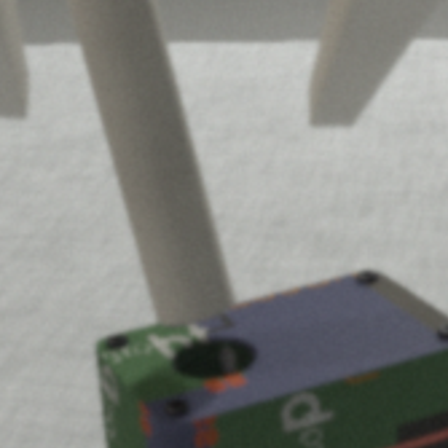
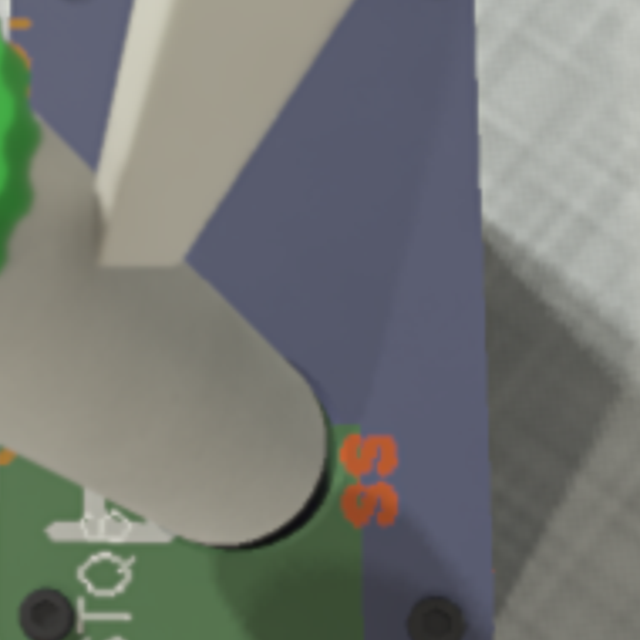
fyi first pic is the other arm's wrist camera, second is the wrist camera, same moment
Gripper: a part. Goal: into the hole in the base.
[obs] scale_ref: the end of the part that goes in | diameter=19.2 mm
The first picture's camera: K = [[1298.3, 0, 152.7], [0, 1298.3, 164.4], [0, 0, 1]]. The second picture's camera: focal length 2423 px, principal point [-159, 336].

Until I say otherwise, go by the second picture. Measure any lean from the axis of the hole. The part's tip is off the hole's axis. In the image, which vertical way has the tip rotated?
Up
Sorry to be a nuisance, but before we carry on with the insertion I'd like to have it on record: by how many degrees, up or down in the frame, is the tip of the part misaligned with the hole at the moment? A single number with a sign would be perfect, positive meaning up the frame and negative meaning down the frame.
+6°
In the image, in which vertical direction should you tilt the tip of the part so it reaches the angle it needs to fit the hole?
Down
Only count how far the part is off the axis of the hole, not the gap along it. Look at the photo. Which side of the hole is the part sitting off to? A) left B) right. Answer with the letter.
A
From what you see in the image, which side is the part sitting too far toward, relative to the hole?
The left
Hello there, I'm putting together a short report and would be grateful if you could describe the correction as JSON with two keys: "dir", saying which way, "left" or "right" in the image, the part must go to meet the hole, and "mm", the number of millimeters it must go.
{"dir": "right", "mm": 1.3}
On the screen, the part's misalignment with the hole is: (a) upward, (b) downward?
(b) downward
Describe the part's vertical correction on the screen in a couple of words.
Move it up
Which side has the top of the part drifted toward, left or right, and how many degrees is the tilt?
Left, 13°
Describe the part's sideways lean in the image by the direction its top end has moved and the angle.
Left, 13°
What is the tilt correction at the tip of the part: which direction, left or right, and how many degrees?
Left, 13°
